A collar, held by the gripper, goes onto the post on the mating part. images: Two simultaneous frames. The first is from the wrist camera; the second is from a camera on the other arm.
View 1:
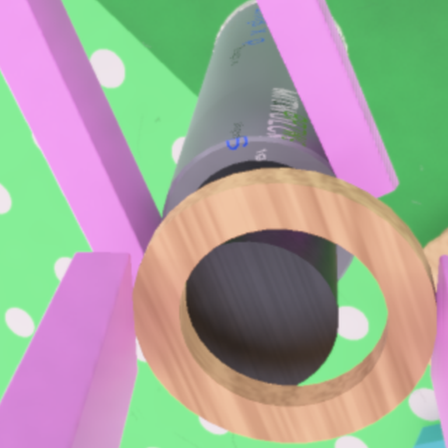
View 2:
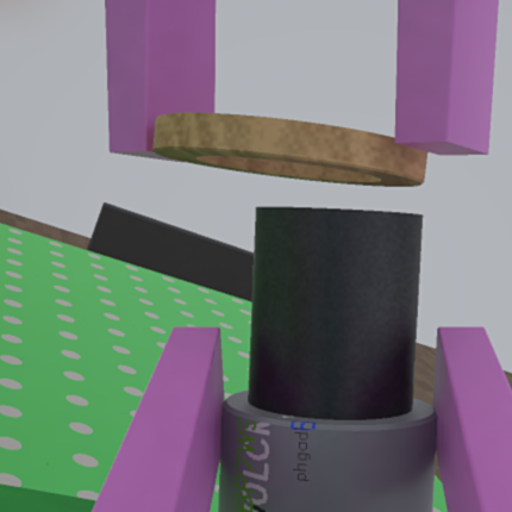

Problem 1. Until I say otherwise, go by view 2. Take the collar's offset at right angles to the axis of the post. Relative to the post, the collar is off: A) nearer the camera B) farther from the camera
A

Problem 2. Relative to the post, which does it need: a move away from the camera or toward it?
away

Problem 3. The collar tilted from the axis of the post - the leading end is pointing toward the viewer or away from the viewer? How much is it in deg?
0°

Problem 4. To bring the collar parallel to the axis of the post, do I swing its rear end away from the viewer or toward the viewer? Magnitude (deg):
0°

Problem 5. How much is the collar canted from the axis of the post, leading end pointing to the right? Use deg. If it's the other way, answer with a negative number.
-4

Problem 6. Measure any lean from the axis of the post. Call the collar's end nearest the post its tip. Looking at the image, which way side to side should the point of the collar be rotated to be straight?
Right

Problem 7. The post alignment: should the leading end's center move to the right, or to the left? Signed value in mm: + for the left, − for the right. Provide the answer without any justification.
-7

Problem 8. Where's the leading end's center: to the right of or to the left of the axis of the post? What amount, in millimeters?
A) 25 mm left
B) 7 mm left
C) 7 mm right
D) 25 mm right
B
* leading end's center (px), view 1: (286, 302)
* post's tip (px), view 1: (249, 321)
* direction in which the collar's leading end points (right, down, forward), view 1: [0.09, -0.46, 0.88]
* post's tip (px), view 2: (339, 211)
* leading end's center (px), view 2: (289, 169)
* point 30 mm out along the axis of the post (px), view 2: (349, 0)
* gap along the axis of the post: 5 mm
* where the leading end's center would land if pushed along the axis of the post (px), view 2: (287, 208)
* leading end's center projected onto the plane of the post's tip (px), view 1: (287, 282)
